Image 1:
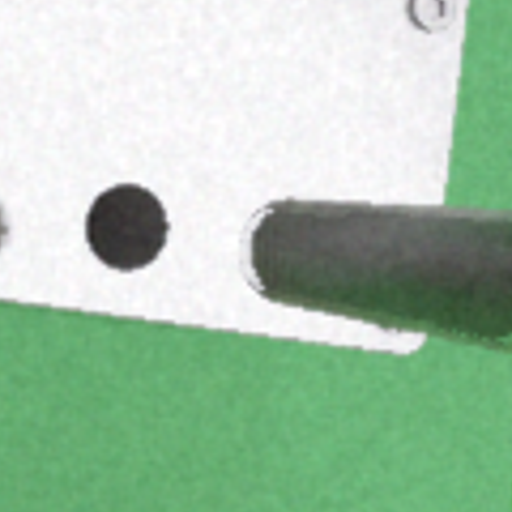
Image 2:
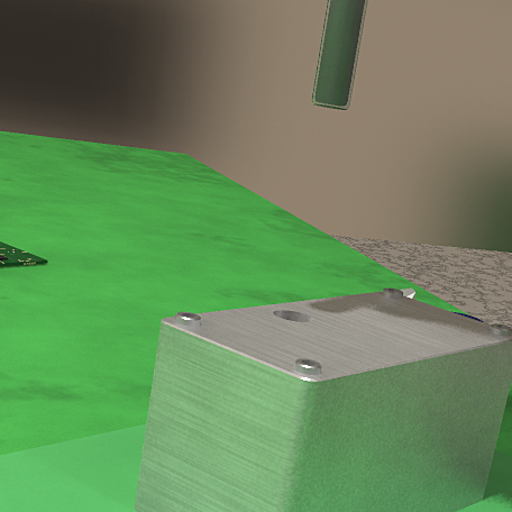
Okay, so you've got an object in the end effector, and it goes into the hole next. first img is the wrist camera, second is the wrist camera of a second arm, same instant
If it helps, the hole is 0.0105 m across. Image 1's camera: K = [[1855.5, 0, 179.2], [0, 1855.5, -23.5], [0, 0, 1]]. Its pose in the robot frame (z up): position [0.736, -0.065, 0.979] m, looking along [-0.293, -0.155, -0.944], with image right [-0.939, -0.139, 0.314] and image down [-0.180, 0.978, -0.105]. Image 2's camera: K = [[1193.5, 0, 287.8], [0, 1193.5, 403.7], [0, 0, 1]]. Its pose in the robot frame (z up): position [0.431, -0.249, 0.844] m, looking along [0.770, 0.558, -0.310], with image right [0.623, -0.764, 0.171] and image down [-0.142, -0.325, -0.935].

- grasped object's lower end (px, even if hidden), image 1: (284, 251)
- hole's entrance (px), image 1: (127, 227)
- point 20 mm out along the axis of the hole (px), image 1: (181, 231)
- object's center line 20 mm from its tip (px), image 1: (377, 263)
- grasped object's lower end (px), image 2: (329, 106)
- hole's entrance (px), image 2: (293, 316)
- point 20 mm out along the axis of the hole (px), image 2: (306, 240)
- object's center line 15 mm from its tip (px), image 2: (340, 44)
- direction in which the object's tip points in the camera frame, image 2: [-0.16, 0.94, 0.30]
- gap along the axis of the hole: 54 mm
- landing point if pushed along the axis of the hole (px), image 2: (292, 314)
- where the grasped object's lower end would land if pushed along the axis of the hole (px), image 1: (115, 235)
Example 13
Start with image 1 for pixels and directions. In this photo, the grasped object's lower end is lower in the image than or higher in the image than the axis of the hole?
lower
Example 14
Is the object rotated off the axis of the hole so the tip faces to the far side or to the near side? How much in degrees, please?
0 degrees
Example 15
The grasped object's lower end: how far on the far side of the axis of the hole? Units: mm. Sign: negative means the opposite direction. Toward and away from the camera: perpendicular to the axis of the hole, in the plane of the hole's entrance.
-1
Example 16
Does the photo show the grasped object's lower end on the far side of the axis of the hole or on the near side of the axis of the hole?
near side
